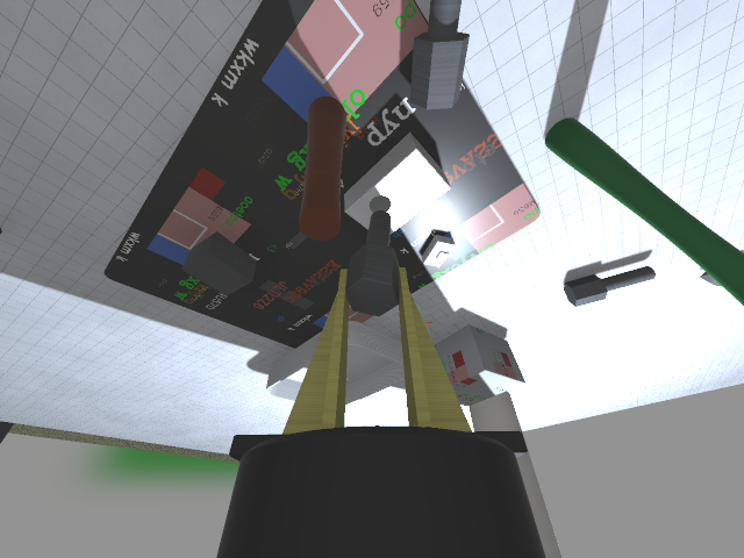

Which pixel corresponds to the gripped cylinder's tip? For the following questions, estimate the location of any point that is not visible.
[380, 218]
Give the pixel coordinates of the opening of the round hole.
[380, 205]
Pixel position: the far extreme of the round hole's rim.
[381, 213]
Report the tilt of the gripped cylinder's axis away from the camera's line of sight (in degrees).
30.2
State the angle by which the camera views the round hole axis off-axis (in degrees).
34.7
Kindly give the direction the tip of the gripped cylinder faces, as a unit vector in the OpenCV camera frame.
[0.09, -0.65, 0.75]
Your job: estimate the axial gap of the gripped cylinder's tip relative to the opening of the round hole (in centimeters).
0.8
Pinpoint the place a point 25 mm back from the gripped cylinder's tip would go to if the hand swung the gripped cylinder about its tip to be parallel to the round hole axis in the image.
[385, 244]
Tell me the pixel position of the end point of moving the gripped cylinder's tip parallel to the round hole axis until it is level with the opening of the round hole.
[379, 211]
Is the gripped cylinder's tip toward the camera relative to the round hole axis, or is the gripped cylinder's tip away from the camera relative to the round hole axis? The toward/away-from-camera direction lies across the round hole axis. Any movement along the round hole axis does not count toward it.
away
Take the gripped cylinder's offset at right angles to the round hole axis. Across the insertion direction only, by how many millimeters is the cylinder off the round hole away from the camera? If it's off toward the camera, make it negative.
+5 mm
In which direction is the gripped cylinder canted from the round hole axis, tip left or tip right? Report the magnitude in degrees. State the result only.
8.1° right
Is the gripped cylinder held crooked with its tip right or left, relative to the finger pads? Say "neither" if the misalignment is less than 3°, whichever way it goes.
right
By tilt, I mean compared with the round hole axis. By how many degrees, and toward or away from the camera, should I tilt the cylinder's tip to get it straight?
8.1 degrees, toward the camera.
